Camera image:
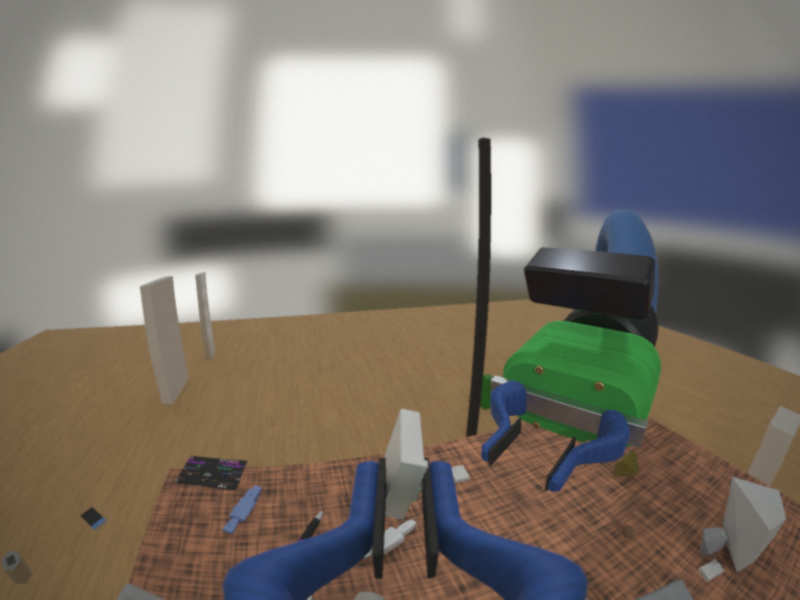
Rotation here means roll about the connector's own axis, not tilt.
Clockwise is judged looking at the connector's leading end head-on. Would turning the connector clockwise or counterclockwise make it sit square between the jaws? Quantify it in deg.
clockwise, 15 degrees
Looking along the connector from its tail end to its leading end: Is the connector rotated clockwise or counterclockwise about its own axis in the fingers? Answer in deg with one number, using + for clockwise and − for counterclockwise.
15
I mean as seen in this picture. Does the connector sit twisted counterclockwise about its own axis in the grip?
no
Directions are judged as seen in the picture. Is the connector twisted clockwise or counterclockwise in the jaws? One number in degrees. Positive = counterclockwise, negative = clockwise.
-15
